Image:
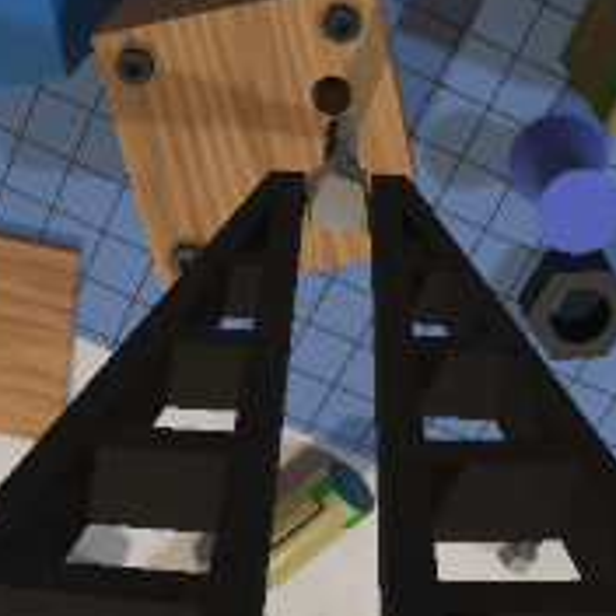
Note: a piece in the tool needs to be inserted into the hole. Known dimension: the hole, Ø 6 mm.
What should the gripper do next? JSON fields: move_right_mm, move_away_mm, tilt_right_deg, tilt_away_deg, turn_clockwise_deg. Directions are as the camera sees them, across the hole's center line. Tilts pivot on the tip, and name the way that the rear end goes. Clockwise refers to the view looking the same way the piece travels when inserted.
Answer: {"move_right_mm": -1.8, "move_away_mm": -5.0, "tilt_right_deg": 1, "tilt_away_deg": 1, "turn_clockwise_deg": 0}
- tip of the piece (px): [342, 131]
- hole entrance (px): [331, 95]
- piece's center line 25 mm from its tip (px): [337, 194]
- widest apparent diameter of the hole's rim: 41 px
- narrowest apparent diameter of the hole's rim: 39 px
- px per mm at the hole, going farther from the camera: 6.6
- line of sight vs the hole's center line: 17.2 degrees
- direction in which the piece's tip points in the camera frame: [0.04, -0.27, 0.96]
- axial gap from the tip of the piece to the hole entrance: 1.4 mm
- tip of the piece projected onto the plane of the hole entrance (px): [342, 128]
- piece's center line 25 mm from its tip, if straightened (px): [340, 196]
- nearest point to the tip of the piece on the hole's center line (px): [331, 98]
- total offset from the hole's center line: 5.3 mm
